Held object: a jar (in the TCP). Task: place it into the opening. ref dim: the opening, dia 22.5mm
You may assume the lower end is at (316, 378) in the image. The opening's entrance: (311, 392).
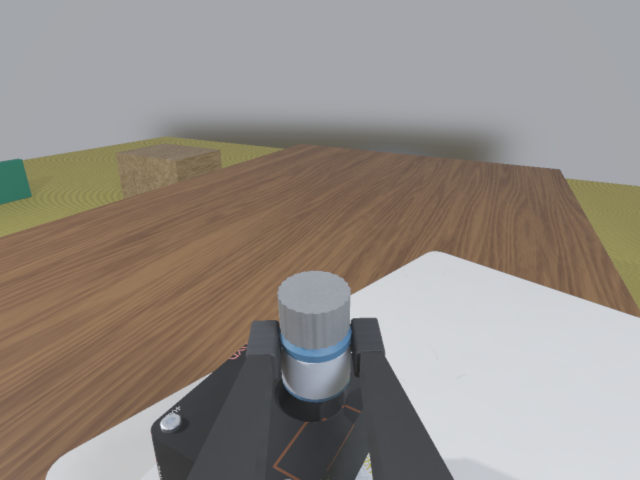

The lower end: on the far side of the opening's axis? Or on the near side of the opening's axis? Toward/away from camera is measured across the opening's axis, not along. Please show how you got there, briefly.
Lower end at (316, 378), opening at (311, 392)
Gap along the axis ≈ 11.0 mm
Pushed straight in, it lands at (315, 405)
Its miss has a component of 12.6 px to the near side
Scale that way ≈ 2.29 px/mm
Offset = 12.6 / 2.29 = 5.5 mm
Final answer: Near side
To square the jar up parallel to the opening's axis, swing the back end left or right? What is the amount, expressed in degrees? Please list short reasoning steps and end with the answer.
Lower end at (316, 378)
30 mm back along its center line: (314, 301)
If it were straight, that would be at (318, 295)
The difference has a component of 4.0 px left
At about 3.55 px/mm, that's 4.0 / 3.55 = 1.1 mm
Its back end leans asin(1.1 / 30) = 2° that way, so its lower end points right
Final answer: Right, 2°
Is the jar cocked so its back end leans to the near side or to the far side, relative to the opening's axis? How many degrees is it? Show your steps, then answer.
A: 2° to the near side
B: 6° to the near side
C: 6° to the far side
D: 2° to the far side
Lower end at (316, 378)
30 mm back along its center line: (314, 301)
If it were straight, that would be at (318, 295)
The difference has a component of 5.7 px to the near side
At about 1.86 px/mm, that's 5.7 / 1.86 = 3.1 mm
Its back end leans asin(3.1 / 30) = 6° that way, so its lower end points to the far side
Final answer: B
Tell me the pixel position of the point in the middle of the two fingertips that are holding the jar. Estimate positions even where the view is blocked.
(315, 331)
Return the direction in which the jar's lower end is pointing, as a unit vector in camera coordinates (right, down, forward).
[0.02, 0.88, 0.47]
